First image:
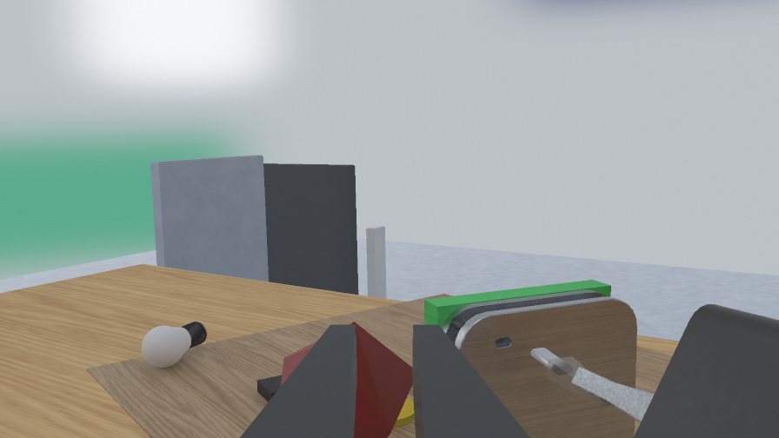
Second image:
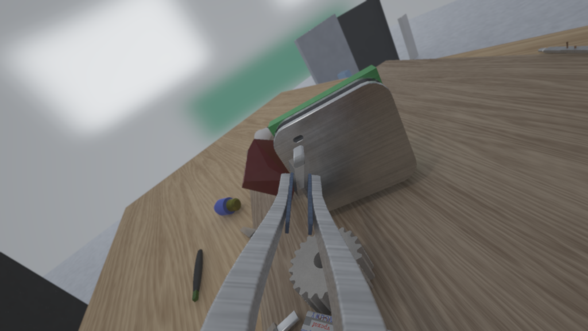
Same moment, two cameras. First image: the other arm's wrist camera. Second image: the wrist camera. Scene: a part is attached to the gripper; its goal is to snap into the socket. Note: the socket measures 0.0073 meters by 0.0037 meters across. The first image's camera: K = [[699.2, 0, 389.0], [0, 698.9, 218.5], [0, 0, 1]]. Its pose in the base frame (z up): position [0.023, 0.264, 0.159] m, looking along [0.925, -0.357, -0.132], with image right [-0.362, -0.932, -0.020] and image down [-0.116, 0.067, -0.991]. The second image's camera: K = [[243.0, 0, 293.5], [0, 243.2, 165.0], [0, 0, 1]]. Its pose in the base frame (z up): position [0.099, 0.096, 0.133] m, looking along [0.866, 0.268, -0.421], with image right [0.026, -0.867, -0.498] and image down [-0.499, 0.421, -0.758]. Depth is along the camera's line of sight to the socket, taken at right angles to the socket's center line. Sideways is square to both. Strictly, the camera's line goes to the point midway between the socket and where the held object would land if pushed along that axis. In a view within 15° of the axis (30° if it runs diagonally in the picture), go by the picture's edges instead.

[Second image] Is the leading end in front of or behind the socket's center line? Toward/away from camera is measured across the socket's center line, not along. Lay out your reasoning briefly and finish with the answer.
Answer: The second image: leading end at (298, 148), socket at (298, 138)
The first image: leading end at (538, 351), socket at (503, 342)
Let g be the gap along the axis, d the offset away from the second image's camera, and s the offset to the right in the second image
s ≈ 0.2 mm
In the second image it looks 5.7 mm out along the axis: 0.4 g + 0.92 d = 5.7
In the first image it looks 12.2 mm out along the axis: 0.57 g + 0.02 d + 0.82 s = 12.2
Solving: g = 21.2 mm, d = -3.0 mm
Answer: In front

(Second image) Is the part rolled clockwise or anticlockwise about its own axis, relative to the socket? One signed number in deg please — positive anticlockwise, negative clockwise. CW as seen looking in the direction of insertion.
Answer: -1

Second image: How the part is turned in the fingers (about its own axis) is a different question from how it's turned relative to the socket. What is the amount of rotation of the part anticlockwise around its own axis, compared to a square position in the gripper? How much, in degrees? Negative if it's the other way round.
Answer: 32

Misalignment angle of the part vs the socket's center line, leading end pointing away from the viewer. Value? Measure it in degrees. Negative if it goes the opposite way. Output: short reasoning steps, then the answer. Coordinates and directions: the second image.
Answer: If it were straight, the part would be seen about 26° from end-on
It's seen about 31° from end-on
Its rear end leans 31 - 26 = 5° away from the viewer, so its leading end points toward the viewer
Answer: -5
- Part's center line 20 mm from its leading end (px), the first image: (571, 375)
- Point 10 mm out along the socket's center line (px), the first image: (517, 350)
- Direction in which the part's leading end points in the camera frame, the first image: [-0.35, -0.22, 0.91]
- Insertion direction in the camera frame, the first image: [-0.36, -0.12, 0.92]
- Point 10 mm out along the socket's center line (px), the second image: (298, 145)
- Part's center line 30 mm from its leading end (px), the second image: (300, 180)
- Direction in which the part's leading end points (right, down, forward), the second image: [-0.02, -0.58, 0.82]
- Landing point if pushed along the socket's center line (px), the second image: (298, 134)
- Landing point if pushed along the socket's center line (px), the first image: (507, 335)
